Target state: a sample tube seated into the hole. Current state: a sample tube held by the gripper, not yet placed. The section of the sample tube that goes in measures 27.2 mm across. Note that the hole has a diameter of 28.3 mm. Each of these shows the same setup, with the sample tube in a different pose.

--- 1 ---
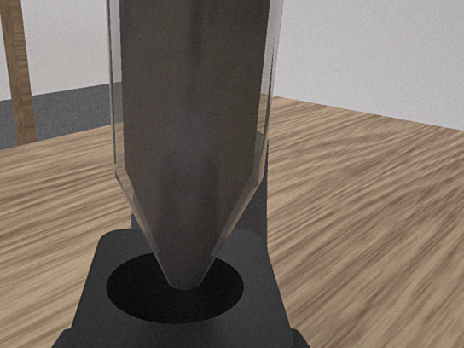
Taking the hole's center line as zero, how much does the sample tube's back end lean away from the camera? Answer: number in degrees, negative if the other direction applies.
-2

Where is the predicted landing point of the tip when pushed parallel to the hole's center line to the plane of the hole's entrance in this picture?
(184, 282)

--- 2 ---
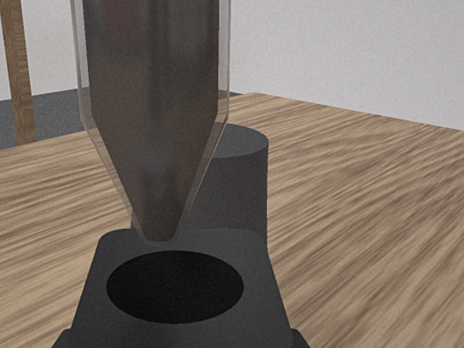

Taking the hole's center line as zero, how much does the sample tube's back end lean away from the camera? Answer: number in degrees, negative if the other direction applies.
6

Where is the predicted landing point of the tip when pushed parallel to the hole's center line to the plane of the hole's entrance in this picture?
(160, 275)

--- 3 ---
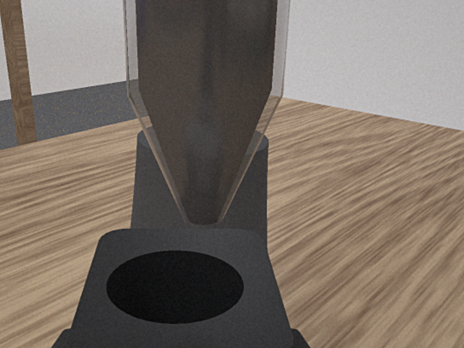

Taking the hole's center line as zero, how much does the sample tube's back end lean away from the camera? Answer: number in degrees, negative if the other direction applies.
4

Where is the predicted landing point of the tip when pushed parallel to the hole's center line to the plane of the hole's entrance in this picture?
(201, 280)

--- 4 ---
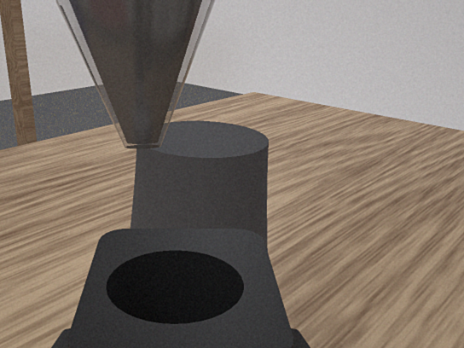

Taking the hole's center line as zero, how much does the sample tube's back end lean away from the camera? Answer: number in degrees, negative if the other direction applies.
10

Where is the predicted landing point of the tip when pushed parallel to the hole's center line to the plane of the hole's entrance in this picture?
(147, 272)

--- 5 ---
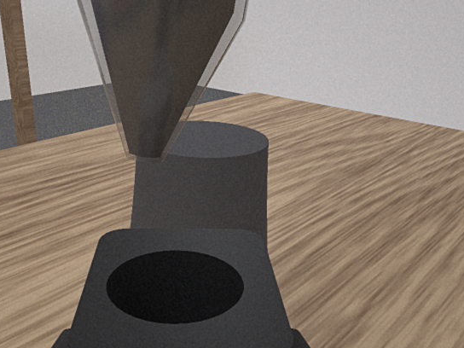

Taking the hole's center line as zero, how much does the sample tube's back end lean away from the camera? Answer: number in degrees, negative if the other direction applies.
3

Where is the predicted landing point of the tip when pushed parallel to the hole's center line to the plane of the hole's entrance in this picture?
(148, 284)

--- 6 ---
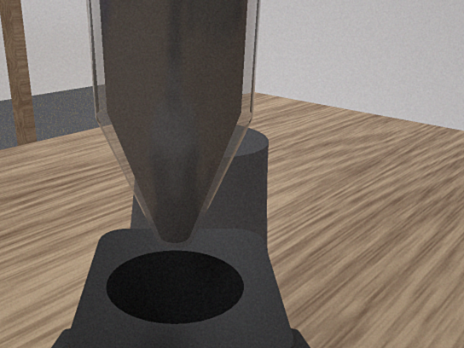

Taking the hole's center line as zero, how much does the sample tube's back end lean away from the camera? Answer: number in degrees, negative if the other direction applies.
0

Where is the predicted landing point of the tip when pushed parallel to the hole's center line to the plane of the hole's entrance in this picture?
(175, 282)

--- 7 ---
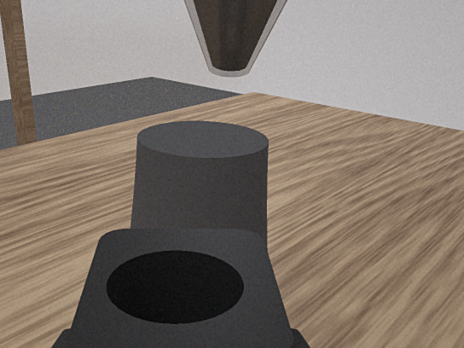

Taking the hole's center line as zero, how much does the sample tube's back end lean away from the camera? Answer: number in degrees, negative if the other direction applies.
-10

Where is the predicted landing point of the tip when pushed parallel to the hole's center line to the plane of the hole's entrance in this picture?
(219, 283)

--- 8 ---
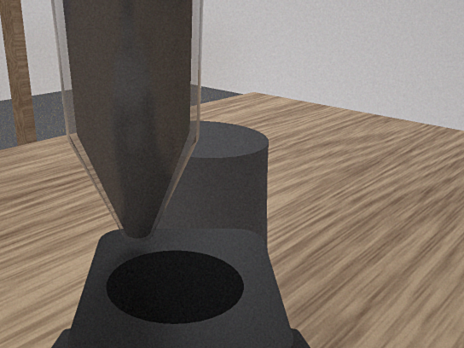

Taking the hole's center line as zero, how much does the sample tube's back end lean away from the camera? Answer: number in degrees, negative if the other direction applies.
-4

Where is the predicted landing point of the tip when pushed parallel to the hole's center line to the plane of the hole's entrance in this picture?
(138, 245)
